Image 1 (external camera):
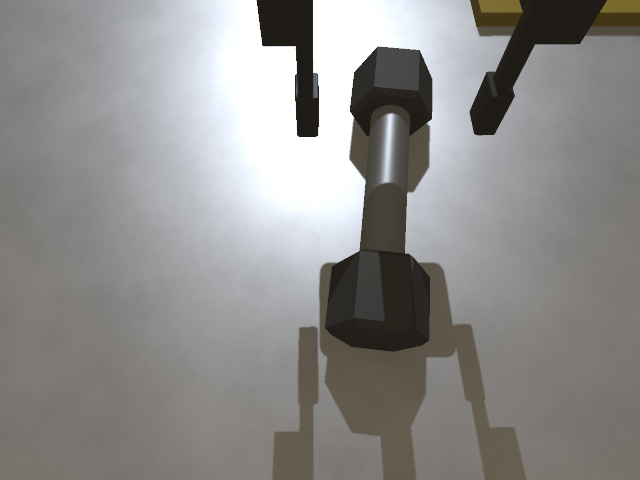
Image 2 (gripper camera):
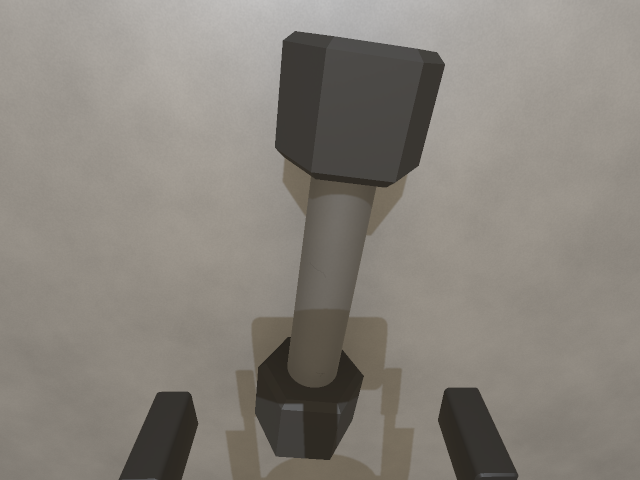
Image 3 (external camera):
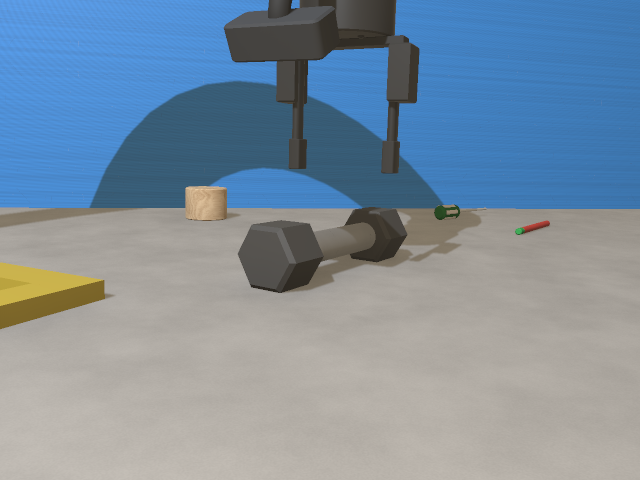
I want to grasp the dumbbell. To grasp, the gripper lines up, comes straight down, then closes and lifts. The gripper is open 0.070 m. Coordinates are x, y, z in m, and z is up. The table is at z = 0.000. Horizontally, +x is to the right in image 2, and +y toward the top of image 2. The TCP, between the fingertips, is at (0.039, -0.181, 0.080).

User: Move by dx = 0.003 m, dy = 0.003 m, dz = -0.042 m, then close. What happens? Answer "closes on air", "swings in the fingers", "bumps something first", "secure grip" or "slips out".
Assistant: closes on air

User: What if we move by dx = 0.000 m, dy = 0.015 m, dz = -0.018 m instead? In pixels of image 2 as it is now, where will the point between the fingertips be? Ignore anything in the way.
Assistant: (317, 323)

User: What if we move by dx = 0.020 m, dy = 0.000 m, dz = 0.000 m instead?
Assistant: (388, 405)
